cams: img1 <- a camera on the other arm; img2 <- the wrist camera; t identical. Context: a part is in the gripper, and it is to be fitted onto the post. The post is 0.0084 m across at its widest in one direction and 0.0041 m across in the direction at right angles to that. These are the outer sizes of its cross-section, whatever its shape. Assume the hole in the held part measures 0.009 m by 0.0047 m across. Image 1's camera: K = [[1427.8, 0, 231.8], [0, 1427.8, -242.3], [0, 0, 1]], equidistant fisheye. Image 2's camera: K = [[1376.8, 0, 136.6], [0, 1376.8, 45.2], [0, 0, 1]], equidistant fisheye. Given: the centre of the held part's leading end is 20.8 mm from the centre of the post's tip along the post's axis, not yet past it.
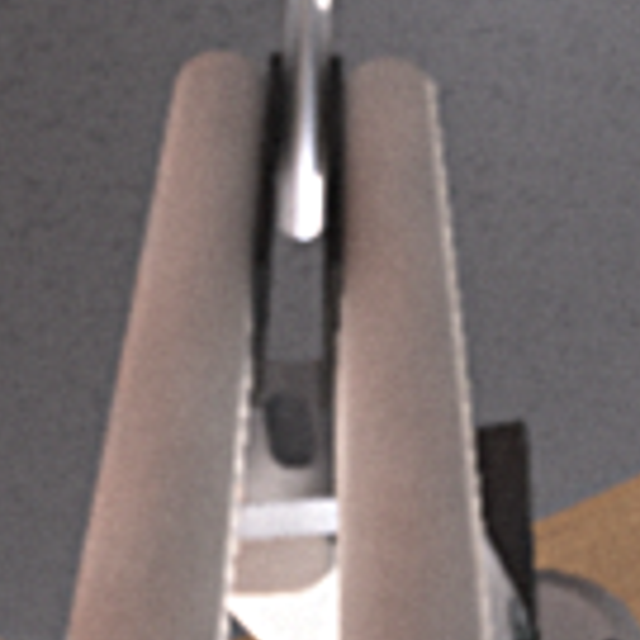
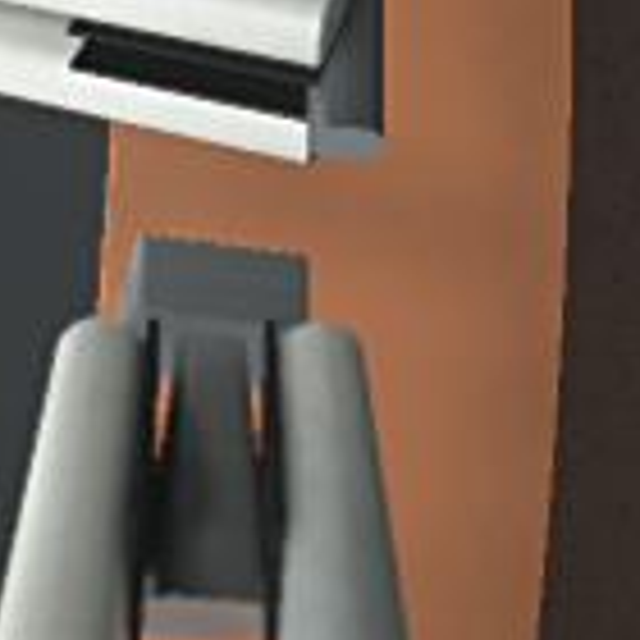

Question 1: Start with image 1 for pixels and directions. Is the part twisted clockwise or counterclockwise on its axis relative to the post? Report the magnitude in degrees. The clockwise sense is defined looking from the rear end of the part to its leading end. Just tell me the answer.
11° clockwise

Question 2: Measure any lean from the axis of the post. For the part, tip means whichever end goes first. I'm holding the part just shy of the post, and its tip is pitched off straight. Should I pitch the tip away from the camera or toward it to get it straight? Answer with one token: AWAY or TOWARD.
AWAY

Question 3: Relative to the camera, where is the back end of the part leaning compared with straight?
Away from the camera

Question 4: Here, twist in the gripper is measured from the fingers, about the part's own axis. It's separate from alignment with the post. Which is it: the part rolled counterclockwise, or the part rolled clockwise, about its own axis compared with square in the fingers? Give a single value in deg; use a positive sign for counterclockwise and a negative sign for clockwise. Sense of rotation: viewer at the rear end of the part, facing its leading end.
-11

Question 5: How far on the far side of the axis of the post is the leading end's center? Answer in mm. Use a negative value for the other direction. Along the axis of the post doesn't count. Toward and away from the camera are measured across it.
-12

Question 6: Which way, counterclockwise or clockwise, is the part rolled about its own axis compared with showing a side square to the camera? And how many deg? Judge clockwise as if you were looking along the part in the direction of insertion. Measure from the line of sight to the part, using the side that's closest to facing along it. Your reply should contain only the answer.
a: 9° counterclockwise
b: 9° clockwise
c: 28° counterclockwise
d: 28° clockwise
d

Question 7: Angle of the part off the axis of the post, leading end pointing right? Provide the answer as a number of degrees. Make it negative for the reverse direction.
10

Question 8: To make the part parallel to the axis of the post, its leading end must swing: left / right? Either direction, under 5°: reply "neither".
left
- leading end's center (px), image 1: (289, 430)
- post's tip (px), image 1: (300, 203)
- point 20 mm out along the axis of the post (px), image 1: (295, 331)
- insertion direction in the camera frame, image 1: [0.00, -0.87, -0.50]
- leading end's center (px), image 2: (211, 276)
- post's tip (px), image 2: (344, 142)
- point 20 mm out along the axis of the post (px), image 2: (337, 279)
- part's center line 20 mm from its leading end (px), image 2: (206, 465)
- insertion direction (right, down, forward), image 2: [0.14, -0.60, 0.79]
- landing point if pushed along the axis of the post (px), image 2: (232, 134)
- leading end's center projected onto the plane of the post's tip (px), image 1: (294, 302)

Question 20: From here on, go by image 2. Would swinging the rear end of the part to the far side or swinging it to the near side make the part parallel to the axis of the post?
near side

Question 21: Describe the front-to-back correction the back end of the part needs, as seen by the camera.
Leaning toward the camera
